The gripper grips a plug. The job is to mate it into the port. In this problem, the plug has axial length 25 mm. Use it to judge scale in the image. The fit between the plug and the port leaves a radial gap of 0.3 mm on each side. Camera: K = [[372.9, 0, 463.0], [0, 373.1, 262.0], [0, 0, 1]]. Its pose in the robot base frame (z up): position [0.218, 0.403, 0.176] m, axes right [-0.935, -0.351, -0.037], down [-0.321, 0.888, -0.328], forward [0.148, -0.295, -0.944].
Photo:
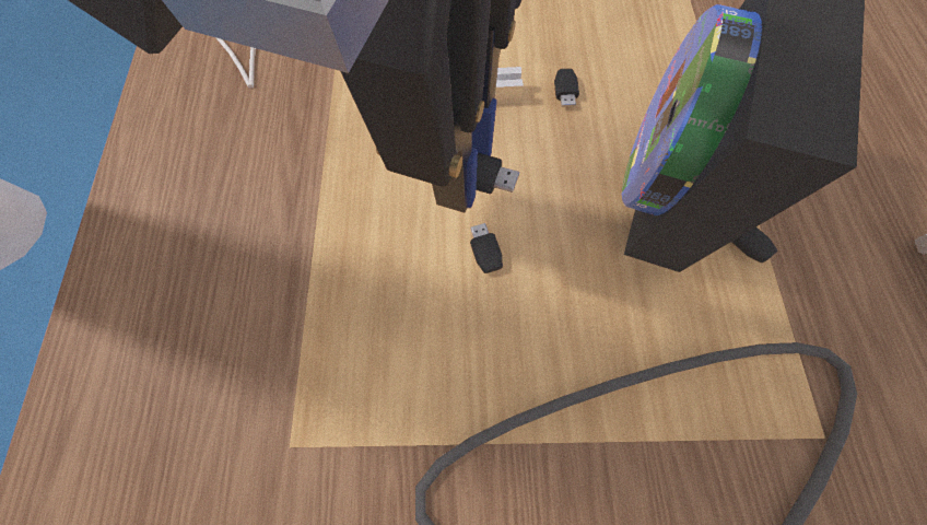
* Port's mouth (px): (672, 112)
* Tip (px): (516, 182)
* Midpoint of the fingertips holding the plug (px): (463, 175)
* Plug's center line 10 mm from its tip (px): (488, 174)
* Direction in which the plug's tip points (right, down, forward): [0.94, 0.30, -0.19]
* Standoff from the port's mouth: 43.8 mm
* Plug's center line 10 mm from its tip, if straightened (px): (488, 173)
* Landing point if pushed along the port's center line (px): (645, 221)
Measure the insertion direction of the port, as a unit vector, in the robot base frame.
[-1.00, 0.00, 0.00]
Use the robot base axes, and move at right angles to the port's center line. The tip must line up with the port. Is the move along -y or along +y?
-y
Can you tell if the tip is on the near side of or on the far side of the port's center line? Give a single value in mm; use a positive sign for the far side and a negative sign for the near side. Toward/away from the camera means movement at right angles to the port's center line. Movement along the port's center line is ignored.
-27.6
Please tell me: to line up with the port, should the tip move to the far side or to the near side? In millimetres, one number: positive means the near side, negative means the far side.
-27.6
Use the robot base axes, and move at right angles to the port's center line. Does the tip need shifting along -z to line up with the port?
No
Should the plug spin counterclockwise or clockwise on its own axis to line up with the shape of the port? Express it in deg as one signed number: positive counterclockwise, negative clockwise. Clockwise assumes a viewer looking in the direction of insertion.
0
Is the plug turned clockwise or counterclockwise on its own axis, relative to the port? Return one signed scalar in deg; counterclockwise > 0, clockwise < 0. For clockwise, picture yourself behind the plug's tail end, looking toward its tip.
0
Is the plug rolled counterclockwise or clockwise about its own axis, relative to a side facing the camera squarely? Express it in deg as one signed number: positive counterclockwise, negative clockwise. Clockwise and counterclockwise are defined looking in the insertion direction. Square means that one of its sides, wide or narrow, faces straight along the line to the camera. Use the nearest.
32
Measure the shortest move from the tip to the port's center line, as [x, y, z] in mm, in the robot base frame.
[0.0, -44.8, 0.8]
